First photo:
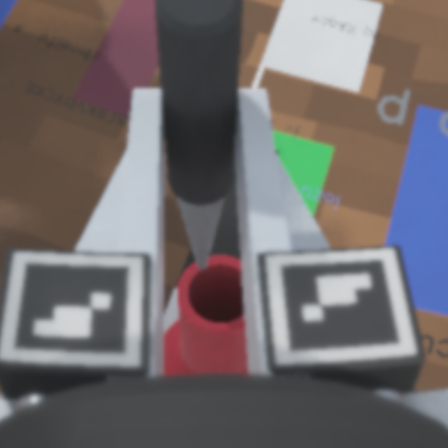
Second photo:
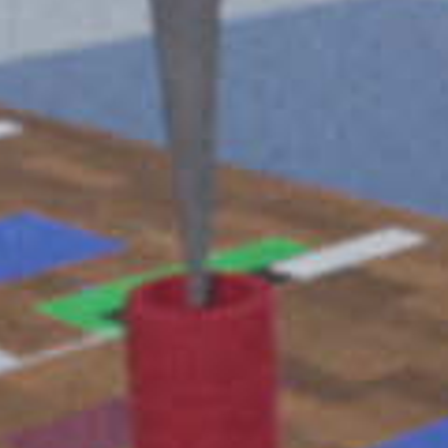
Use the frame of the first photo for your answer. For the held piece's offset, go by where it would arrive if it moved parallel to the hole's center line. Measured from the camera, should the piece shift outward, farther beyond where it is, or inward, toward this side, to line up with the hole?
Inward
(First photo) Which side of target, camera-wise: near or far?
Far.
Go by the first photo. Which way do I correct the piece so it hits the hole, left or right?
right
